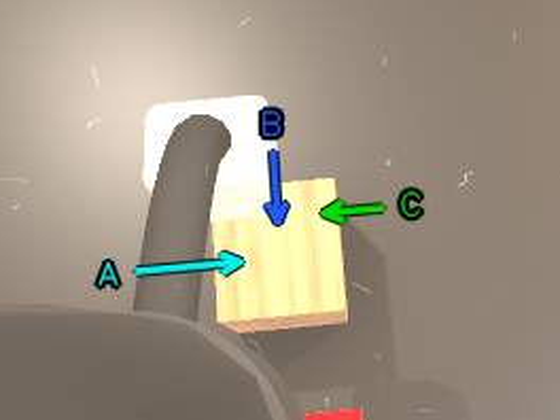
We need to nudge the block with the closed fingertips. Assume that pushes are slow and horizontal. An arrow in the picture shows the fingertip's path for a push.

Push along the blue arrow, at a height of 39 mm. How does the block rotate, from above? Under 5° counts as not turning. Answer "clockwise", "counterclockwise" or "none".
none
